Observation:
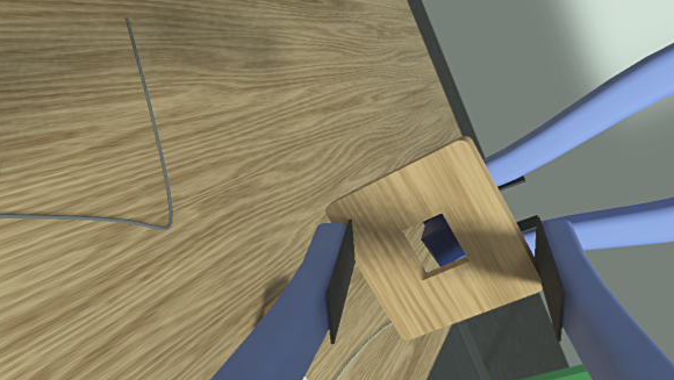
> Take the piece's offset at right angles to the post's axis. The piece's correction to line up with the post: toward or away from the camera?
Away
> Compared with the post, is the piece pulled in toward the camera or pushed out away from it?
Pulled in
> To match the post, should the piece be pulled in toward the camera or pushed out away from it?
Pushed out
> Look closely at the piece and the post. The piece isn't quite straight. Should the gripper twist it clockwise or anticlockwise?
anticlockwise
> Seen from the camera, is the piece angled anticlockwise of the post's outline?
No
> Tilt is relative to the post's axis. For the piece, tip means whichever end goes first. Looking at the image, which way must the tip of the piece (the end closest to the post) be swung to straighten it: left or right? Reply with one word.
left
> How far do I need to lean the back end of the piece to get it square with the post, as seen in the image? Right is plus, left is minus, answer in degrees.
9°
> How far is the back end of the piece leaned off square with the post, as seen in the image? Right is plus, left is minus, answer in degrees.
-9°
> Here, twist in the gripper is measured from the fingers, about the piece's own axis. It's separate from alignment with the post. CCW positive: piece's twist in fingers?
+29°
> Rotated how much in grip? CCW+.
+29°
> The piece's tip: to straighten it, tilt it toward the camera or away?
Away, by 9°.
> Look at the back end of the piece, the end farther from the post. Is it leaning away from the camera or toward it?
Away
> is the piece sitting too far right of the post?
no
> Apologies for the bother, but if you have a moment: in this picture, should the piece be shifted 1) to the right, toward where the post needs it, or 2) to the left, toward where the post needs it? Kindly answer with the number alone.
1
